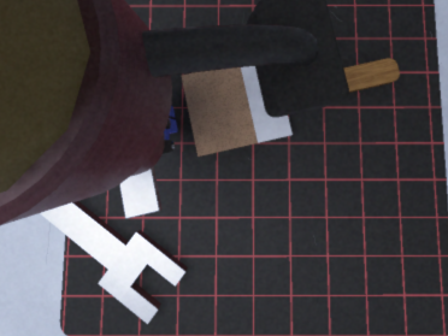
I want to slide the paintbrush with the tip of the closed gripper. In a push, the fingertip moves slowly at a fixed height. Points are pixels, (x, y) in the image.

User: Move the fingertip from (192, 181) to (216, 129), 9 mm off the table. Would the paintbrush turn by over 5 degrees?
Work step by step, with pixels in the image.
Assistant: In the image, it goes mostly up.
The center of mass is at (270, 97).
The push's line passes left of the center of mass.
Pushing up, left of the center of mass, turns it clockwise.
Answer: Yes.
